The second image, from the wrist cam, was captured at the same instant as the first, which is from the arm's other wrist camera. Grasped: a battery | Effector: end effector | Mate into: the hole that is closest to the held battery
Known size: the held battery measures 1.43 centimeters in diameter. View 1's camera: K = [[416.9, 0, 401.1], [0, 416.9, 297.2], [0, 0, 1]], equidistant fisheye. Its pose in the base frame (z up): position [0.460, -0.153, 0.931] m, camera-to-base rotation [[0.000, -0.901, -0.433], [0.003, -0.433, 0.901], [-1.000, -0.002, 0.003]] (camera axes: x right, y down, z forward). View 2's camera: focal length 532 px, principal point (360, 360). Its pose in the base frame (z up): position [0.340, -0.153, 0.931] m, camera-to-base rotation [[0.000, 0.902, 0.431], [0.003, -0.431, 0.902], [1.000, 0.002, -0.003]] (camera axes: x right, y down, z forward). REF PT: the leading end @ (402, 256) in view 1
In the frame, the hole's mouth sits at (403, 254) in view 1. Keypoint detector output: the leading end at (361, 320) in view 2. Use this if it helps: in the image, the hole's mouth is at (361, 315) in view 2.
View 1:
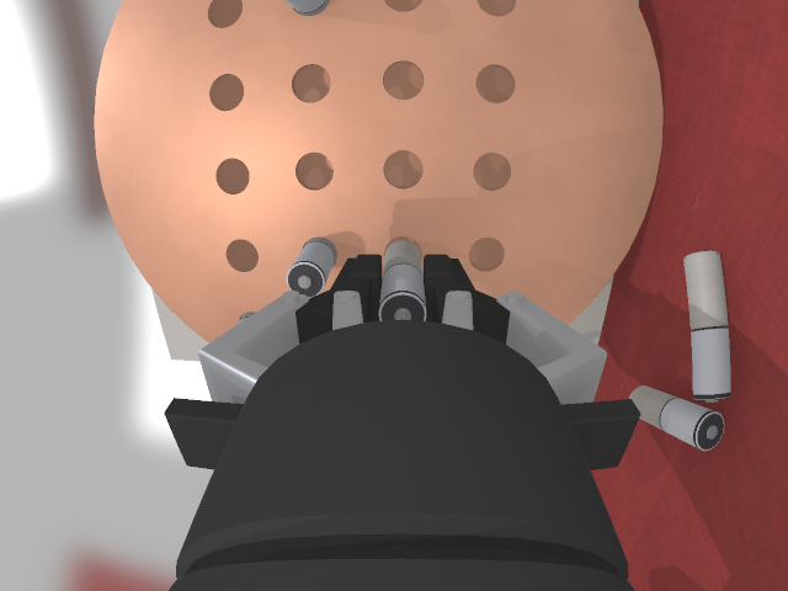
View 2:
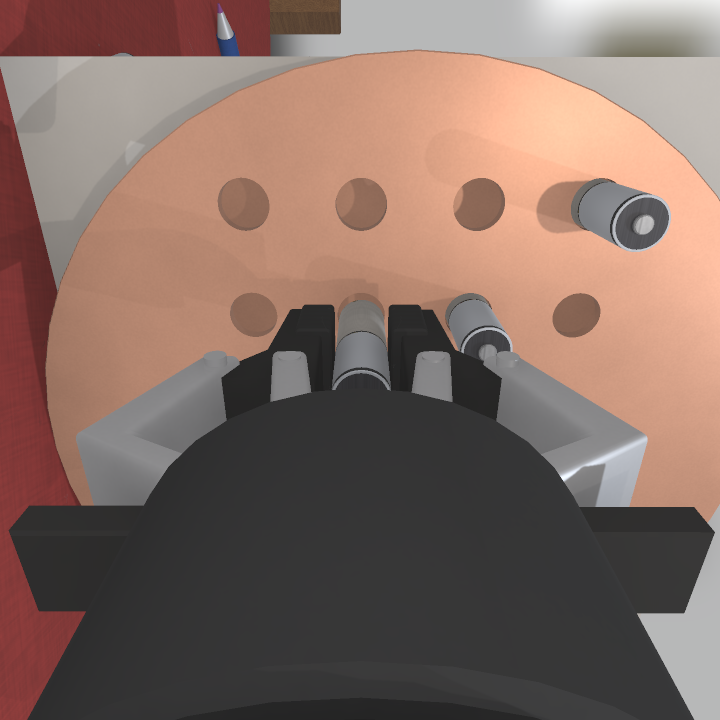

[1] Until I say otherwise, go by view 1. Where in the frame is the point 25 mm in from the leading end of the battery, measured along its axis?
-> (402, 281)
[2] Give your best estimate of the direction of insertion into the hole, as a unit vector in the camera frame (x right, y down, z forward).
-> [0.00, -0.43, 0.90]
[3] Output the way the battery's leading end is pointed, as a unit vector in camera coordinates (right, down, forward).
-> [0.00, -0.43, 0.90]
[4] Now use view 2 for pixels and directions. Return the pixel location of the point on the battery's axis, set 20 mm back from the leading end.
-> (361, 346)
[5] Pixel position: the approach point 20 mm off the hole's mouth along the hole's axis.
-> (361, 339)
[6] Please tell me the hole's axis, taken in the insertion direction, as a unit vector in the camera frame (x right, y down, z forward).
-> [0.00, -0.43, 0.90]
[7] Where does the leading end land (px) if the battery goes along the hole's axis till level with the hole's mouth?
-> (361, 316)
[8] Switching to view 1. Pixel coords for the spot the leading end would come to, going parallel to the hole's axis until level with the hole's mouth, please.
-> (402, 253)
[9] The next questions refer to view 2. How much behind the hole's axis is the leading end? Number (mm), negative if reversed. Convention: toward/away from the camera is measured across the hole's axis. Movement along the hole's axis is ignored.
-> 0.3
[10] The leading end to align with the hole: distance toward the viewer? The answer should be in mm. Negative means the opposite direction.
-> 0.3
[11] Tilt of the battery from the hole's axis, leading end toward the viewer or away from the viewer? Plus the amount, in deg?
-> 0.1° away
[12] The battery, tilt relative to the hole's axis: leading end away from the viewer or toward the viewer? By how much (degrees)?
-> 0.1° away
